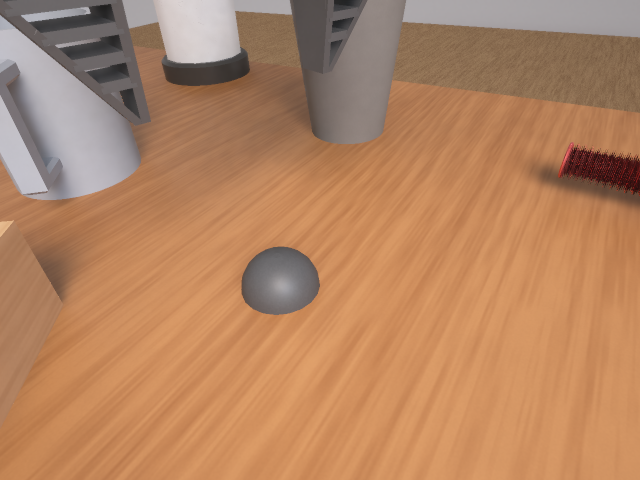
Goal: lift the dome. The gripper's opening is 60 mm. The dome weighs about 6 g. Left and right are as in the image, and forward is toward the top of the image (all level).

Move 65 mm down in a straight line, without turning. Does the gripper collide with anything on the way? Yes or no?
No
